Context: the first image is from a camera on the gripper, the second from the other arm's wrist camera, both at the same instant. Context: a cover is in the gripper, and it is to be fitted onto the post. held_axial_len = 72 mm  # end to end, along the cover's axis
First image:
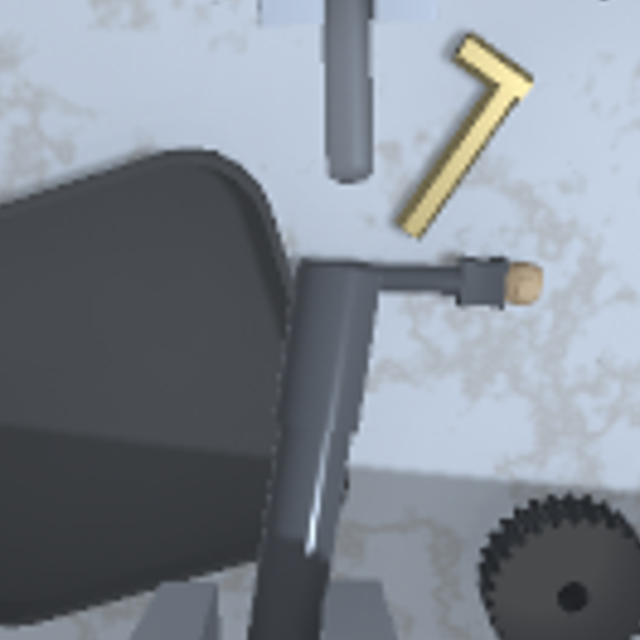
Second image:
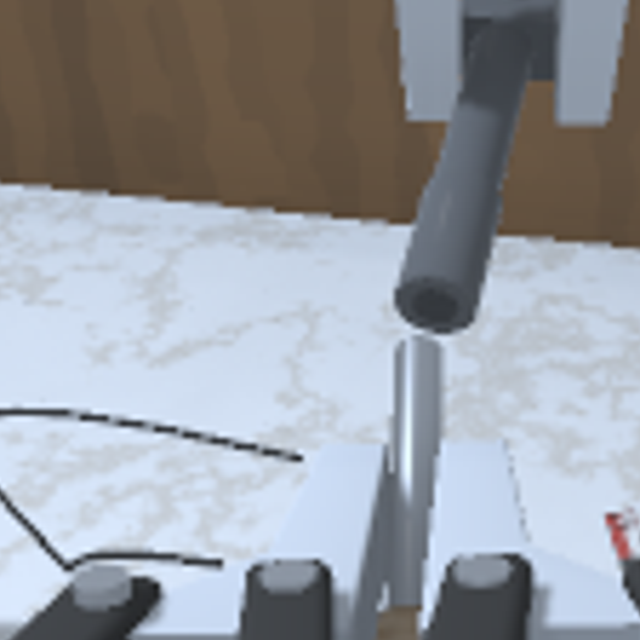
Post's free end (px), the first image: (350, 180)
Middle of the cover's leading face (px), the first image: (339, 269)
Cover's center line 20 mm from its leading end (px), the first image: (312, 445)
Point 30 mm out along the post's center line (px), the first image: (357, 455)
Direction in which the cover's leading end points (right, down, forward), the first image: [0.15, -0.98, -0.10]
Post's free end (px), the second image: (419, 345)
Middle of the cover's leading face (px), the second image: (435, 306)
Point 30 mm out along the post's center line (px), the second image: (424, 157)
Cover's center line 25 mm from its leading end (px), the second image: (473, 162)
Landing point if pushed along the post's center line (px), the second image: (433, 368)
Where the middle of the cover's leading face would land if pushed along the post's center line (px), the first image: (337, 187)
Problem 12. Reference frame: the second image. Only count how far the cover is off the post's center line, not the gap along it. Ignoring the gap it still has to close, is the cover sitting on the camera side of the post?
No
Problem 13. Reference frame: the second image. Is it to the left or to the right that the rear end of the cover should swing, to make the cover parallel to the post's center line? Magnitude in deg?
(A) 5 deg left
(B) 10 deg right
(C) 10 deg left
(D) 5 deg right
C
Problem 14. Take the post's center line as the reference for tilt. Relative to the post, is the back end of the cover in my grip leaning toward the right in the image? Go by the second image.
Yes
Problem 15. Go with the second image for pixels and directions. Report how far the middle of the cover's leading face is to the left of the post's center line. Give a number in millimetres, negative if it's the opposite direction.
-1.6
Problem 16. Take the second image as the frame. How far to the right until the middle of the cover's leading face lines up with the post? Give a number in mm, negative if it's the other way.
-1.6
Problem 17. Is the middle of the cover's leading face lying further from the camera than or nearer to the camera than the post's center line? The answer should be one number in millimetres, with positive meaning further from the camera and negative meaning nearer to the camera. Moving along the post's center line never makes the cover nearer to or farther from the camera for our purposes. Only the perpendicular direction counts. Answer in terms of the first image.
+3.9
